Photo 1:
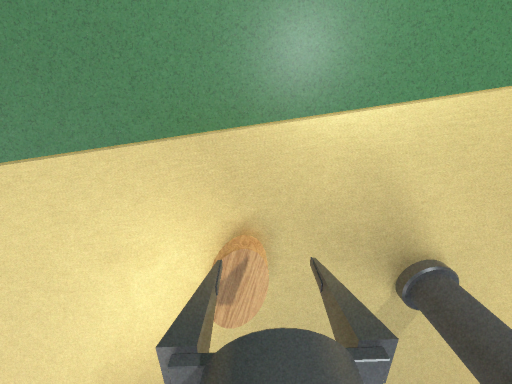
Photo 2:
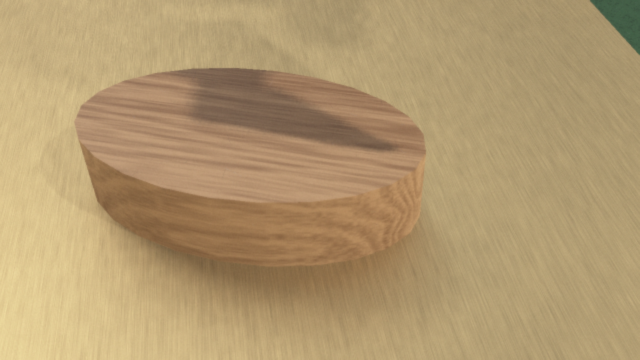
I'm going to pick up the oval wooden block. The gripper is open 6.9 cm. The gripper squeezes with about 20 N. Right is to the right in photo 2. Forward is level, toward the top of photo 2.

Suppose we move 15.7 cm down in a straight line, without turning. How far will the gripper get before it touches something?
About 14.1 cm
